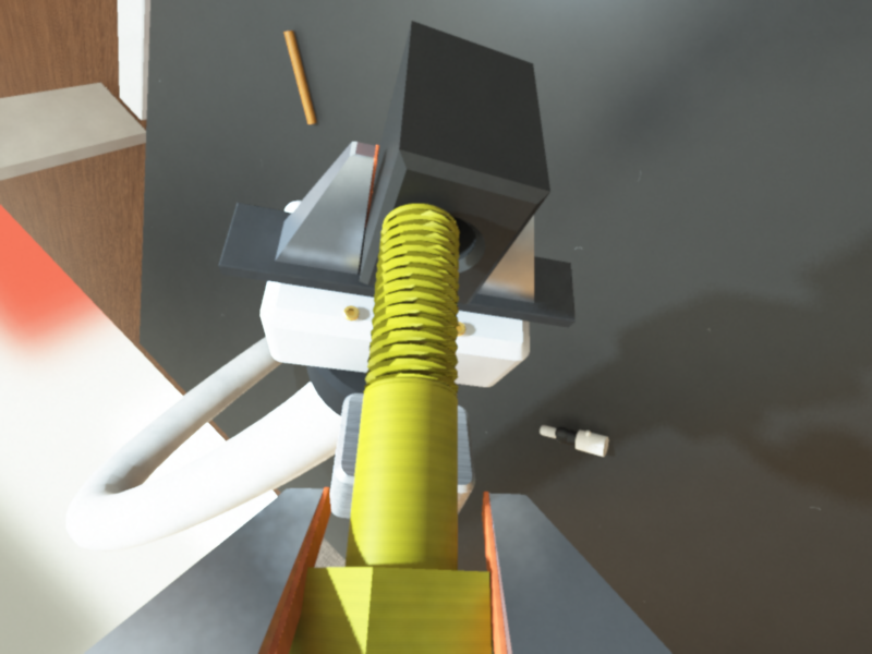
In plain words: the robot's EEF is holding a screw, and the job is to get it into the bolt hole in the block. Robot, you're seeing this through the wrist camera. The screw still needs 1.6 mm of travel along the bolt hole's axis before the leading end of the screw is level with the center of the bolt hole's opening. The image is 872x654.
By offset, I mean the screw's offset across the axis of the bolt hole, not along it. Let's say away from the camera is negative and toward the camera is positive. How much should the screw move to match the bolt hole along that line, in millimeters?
-7.5 mm

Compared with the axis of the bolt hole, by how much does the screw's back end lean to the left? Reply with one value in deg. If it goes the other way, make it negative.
0

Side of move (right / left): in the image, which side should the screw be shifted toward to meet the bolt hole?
Right

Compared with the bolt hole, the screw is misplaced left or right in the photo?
Left
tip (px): (420, 229)
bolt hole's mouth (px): (438, 247)
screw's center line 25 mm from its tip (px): (414, 336)
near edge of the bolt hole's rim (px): (440, 221)
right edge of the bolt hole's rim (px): (475, 249)
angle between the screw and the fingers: 37°
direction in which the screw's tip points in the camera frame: [0.03, -0.87, 0.49]
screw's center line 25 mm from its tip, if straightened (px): (414, 336)
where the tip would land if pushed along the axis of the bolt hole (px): (420, 223)
